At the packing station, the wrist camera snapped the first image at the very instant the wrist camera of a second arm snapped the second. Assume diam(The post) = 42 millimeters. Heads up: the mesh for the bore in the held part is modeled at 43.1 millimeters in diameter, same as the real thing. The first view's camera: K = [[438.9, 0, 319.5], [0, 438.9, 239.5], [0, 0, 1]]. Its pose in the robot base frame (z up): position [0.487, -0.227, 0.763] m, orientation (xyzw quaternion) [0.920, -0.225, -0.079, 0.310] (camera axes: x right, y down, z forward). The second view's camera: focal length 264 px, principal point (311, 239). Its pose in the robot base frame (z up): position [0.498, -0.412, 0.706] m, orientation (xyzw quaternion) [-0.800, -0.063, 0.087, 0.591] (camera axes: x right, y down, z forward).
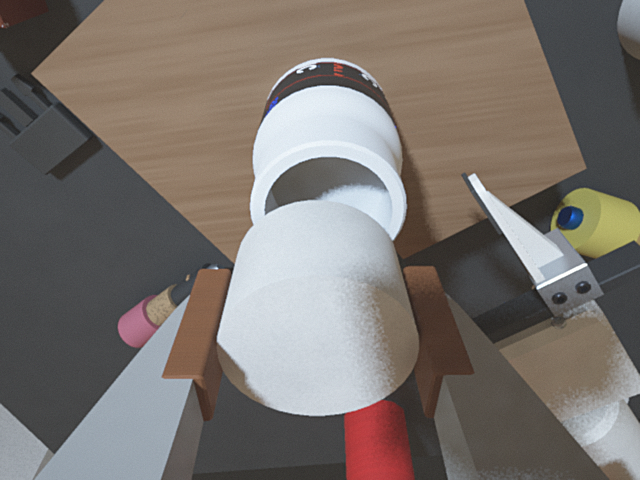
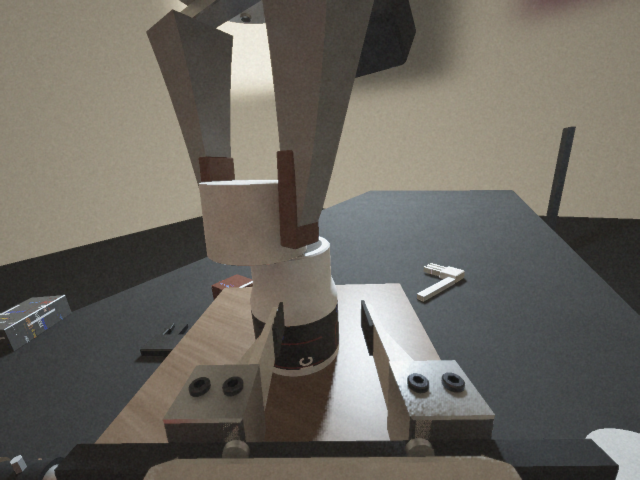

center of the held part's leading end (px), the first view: (317, 269)
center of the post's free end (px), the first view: (328, 214)
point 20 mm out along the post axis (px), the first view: (329, 262)
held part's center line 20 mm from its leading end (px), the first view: (317, 318)
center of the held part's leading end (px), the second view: (258, 249)
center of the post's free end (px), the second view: (289, 245)
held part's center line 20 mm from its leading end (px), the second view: (255, 207)
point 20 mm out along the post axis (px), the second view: (285, 207)
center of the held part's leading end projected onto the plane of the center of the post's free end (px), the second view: (259, 254)
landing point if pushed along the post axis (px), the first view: (317, 264)

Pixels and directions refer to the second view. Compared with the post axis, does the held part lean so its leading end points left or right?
left

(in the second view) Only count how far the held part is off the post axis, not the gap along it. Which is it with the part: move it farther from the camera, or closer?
Move it farther from the camera, 9 mm.
